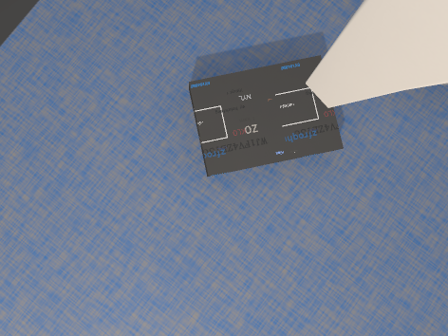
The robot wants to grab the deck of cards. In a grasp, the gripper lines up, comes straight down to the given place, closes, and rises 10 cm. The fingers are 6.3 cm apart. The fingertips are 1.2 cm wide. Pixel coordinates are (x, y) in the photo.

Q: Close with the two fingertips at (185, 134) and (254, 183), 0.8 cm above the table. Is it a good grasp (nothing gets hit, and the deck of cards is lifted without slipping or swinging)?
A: No.
